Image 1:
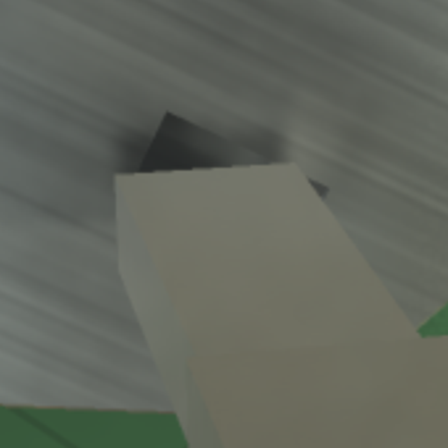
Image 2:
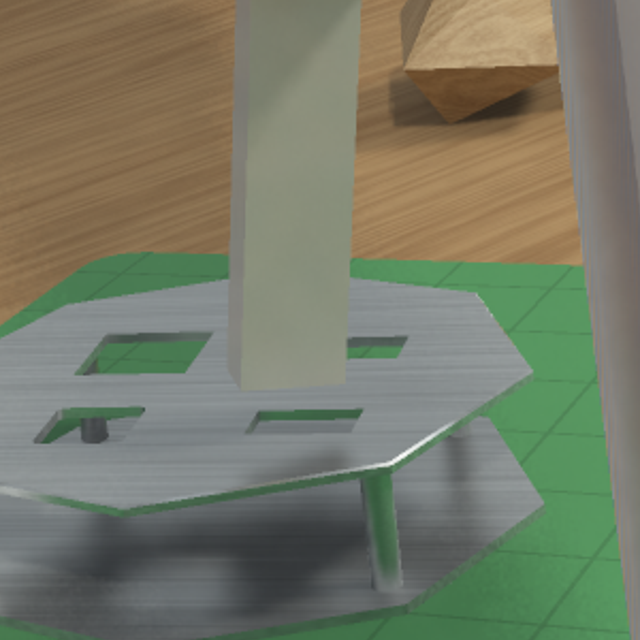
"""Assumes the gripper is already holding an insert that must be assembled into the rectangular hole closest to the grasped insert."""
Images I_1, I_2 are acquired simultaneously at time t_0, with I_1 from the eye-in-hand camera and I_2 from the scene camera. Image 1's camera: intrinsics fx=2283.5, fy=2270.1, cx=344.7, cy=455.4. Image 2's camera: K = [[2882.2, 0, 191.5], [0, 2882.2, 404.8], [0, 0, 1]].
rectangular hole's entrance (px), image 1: [226, 196]
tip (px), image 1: [207, 217]
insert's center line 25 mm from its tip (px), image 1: [254, 304]
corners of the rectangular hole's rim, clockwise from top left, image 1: [166, 110], [330, 188], [284, 278], [122, 203]
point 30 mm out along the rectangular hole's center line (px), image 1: [238, 275]
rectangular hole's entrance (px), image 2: [303, 421]
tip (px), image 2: [285, 376]
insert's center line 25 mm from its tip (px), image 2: [290, 226]
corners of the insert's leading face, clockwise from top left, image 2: [226, 368], [329, 361], [345, 384], [240, 391]
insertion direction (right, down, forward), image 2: [0.12, 0.93, 0.35]
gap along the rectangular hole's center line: 8.2 mm
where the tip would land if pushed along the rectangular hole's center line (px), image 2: [291, 424]
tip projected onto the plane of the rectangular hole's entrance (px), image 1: [204, 197]
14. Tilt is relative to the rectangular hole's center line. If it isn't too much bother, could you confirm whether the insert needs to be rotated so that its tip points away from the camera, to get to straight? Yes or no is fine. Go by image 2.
No
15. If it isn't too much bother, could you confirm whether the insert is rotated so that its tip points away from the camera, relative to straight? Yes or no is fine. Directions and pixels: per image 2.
Yes
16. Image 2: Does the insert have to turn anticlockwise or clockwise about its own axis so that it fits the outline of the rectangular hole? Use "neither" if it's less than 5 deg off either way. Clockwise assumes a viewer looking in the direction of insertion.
clockwise
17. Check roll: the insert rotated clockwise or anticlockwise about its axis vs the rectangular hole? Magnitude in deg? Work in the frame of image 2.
anticlockwise, 28 deg
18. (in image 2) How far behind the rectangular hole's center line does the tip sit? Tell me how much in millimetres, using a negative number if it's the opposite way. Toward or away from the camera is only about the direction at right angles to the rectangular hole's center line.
-0.5
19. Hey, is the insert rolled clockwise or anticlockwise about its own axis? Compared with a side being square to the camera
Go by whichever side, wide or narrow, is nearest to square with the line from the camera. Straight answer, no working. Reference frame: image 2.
anticlockwise
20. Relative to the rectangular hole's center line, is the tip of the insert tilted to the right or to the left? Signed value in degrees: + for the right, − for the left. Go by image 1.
-8
